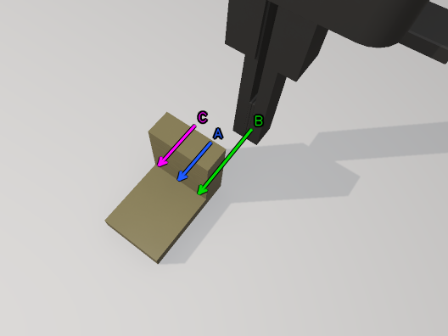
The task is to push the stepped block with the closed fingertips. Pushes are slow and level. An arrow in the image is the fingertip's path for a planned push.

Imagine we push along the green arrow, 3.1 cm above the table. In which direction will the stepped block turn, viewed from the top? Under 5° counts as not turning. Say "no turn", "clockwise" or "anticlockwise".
clockwise
